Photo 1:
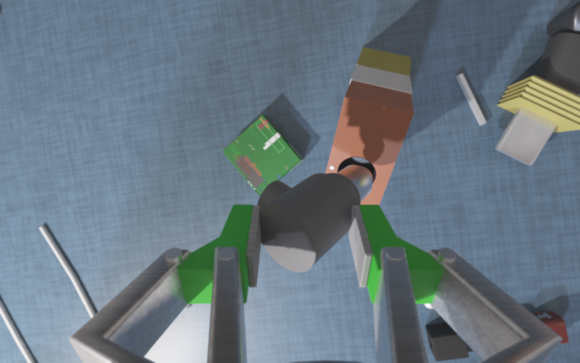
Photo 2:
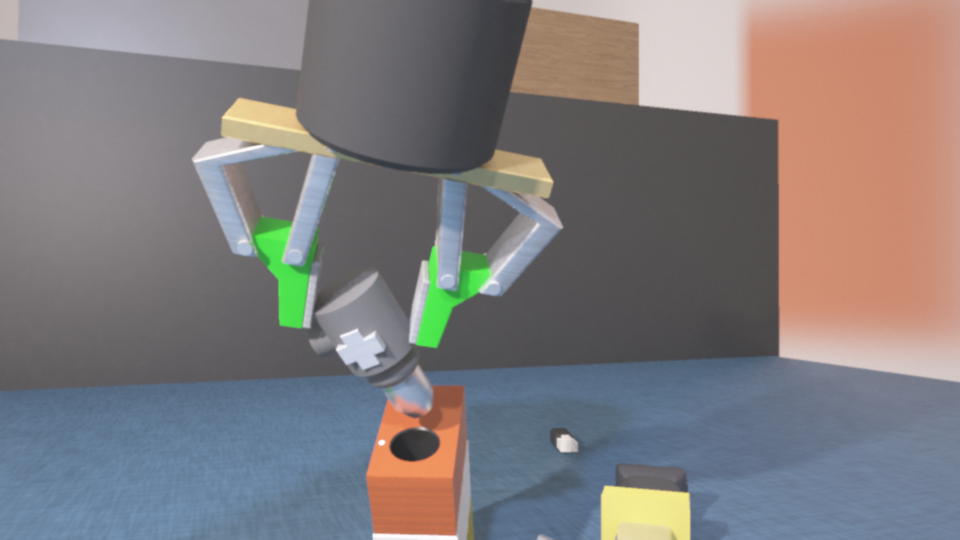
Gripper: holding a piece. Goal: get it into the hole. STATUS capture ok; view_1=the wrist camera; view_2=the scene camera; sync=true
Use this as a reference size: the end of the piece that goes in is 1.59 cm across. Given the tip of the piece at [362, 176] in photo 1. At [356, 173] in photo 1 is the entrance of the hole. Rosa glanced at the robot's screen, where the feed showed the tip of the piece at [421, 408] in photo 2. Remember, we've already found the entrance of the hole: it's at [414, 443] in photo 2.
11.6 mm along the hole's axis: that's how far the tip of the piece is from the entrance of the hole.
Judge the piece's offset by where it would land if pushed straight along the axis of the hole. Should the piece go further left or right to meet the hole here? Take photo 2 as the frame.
left
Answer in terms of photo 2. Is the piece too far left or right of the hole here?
right
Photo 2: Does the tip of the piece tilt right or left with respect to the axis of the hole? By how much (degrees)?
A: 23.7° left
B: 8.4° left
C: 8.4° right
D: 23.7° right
D
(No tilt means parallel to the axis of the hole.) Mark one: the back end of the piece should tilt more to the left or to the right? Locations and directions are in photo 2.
right
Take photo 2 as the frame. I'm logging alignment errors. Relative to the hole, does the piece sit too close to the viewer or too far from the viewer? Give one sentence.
It sits too far from the viewer.
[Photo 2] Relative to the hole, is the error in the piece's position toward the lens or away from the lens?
Away from the lens
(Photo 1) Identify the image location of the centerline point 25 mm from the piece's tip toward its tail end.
[332, 200]
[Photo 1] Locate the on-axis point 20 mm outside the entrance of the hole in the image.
[352, 196]
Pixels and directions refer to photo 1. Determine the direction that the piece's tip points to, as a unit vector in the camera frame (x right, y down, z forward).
[0.62, -0.39, 0.68]
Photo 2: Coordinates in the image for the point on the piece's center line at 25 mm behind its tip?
[388, 358]
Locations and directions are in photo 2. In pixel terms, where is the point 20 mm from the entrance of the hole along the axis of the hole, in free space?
[410, 400]
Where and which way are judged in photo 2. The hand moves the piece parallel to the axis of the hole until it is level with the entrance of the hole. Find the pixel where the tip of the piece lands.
[423, 433]
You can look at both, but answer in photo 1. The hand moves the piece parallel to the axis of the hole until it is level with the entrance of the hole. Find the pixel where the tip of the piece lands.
[364, 164]
